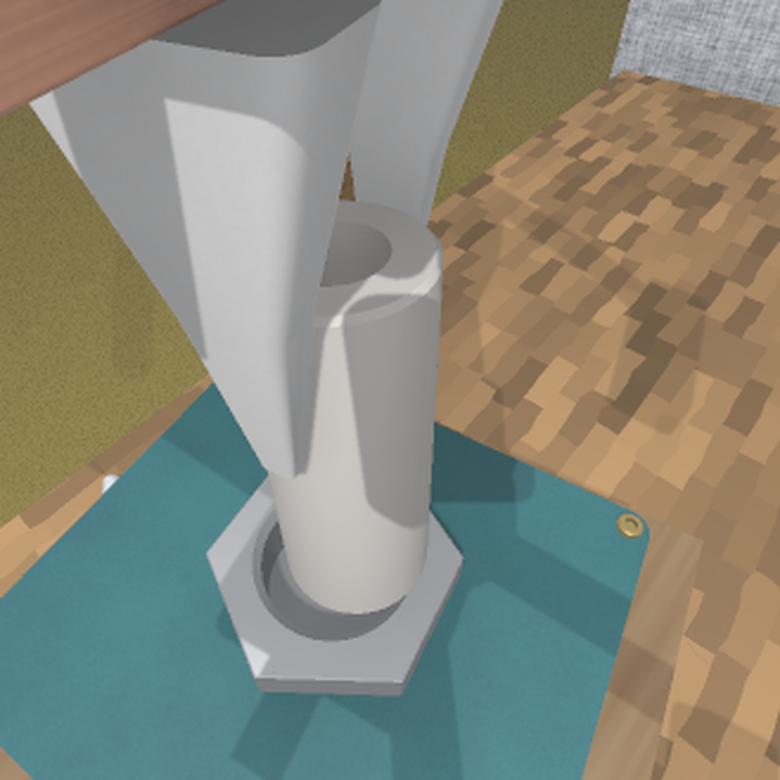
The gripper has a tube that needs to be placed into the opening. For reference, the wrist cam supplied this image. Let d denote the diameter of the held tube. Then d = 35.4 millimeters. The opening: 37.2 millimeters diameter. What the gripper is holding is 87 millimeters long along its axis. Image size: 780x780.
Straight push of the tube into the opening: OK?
No. Swing the tube's back end 4° nearer to the camera, pivoting on its leading end. Shift the tube 6.1 mm to the left and 1.2 mm nearer to the camera. Then slide it straight in.
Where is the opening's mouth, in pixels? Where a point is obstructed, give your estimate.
(333, 554)
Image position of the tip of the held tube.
(356, 543)
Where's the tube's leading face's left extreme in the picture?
(286, 549)
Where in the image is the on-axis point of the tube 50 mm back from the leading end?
(345, 409)
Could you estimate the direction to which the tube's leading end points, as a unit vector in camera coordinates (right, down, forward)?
[0.07, 0.76, 0.64]
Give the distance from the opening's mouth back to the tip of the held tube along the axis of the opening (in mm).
2.7 mm
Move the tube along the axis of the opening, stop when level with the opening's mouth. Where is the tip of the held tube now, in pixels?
(356, 548)
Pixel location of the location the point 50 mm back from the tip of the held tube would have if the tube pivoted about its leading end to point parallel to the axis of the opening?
(350, 423)
